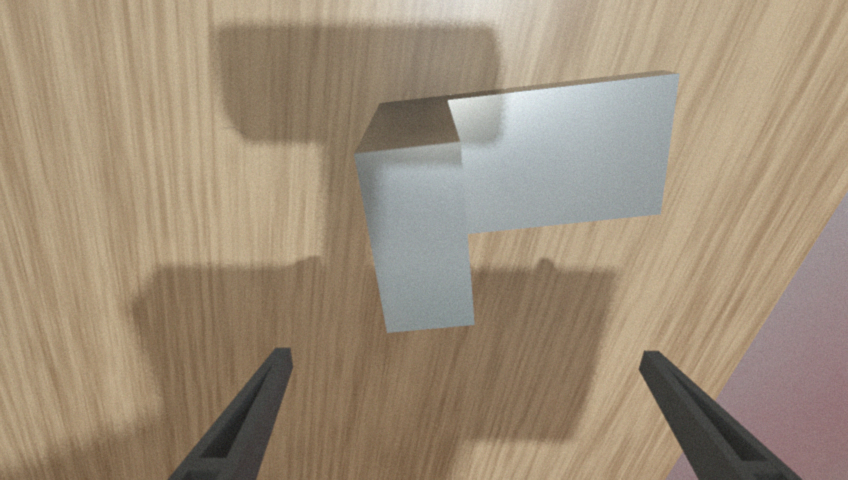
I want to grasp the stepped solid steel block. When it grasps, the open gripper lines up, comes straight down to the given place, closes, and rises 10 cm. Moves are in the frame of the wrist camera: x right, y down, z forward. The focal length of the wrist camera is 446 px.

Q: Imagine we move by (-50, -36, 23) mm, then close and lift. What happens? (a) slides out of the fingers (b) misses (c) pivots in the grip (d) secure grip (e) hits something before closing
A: e
